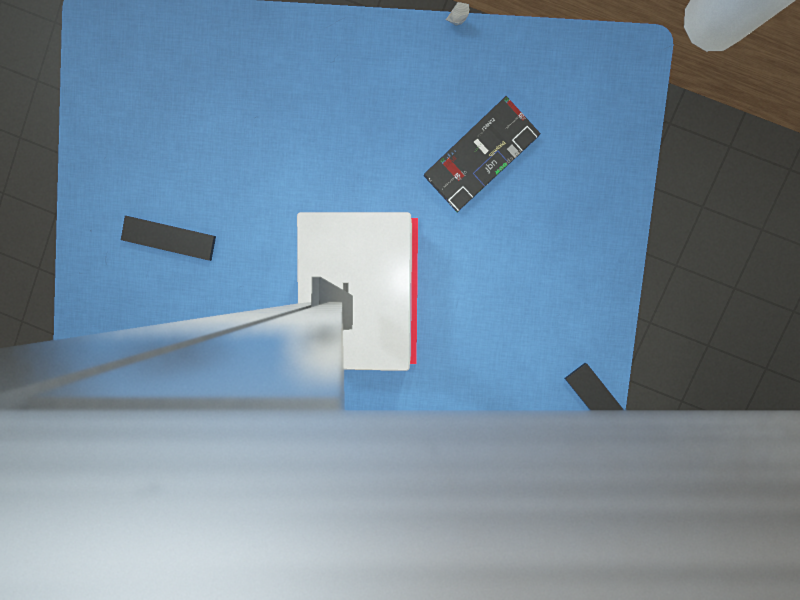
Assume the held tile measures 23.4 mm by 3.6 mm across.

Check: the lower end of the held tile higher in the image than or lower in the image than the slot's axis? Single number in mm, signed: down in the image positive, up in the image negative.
8.7
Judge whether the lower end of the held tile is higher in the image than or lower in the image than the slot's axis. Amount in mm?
Lower, 8.7 mm
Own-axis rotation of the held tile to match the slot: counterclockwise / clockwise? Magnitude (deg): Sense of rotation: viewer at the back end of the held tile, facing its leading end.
Clockwise, 0.7°
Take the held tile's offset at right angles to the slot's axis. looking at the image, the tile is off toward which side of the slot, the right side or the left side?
the right side
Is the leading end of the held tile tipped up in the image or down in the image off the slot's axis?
Down
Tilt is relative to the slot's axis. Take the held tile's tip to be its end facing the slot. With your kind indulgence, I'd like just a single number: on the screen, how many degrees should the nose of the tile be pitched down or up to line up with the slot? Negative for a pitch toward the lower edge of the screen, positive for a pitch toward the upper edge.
+6.9°
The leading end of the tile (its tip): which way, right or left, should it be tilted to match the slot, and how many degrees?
Right, 2.9°
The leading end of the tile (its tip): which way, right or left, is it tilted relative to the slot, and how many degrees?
Left, 2.9°
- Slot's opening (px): (345, 298)
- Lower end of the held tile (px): (350, 312)
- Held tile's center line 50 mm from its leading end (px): (334, 308)
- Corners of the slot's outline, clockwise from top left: (342, 282), (348, 282), (348, 314), (342, 314)
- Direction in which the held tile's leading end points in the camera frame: [-0.01, 0.07, 1.00]
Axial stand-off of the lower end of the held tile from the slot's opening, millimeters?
Hard to tell from nearly end-on: roughly 9 to 35 mm. A side view would help.
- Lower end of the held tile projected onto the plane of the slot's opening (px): (357, 309)
